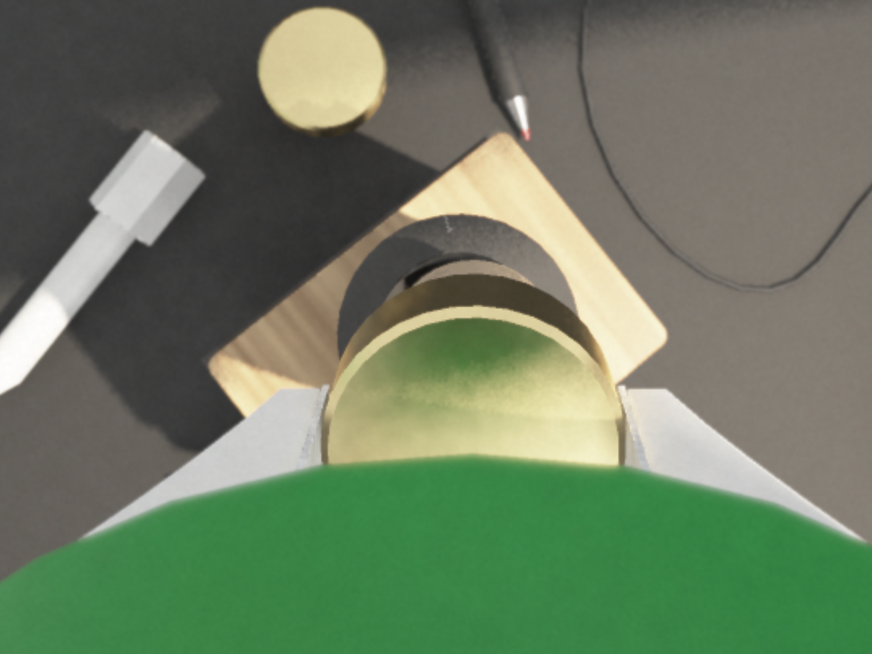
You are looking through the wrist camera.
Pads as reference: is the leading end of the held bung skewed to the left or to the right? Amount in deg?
0 degrees

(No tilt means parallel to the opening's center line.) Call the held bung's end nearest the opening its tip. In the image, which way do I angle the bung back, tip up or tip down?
Tip down

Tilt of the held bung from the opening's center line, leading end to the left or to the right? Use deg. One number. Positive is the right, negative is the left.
4

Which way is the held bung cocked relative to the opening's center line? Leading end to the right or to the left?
Right

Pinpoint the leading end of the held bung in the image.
[473, 336]

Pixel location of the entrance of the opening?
[459, 335]

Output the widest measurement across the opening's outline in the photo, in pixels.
166

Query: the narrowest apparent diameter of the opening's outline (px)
164

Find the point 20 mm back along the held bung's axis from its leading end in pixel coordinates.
[473, 391]

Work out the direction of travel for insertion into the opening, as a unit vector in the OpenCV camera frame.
[-0.09, 0.09, 0.99]

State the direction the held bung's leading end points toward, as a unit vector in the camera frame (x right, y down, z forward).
[0.00, -0.27, 0.96]

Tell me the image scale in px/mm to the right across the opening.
6.1

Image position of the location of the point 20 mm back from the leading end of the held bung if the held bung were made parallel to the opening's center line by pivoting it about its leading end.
[486, 339]

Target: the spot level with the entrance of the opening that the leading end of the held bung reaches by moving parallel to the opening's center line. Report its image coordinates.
[466, 335]
